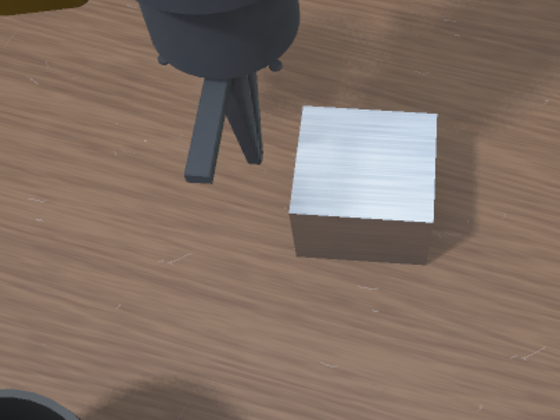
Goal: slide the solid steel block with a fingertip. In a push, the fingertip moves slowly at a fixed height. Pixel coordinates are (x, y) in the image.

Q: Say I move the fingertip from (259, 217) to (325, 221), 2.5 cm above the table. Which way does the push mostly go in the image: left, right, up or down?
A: right

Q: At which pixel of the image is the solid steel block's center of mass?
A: (365, 186)

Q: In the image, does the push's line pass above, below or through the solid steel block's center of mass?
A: Below it

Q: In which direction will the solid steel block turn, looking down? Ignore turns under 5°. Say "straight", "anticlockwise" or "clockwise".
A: anticlockwise
